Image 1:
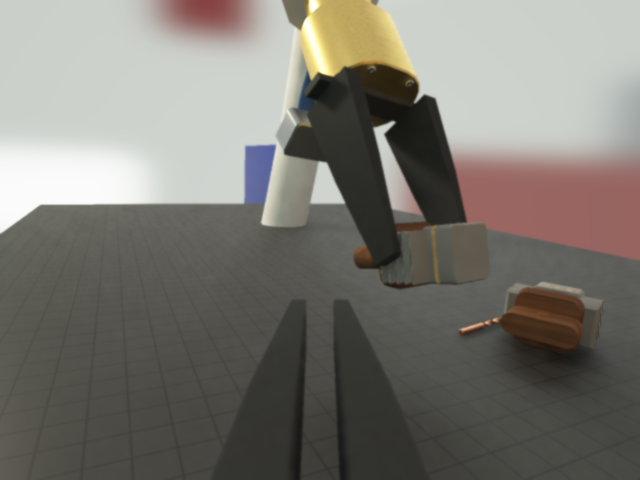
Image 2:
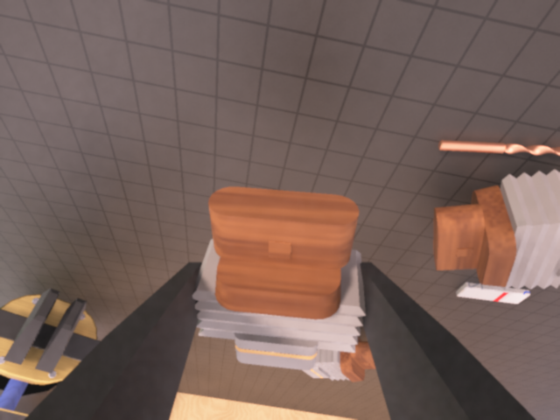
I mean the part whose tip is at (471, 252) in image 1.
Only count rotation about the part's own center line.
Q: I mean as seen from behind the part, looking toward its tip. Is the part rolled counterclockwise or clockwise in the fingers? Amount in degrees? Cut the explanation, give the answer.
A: clockwise, 6°
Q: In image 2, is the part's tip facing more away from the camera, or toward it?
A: away
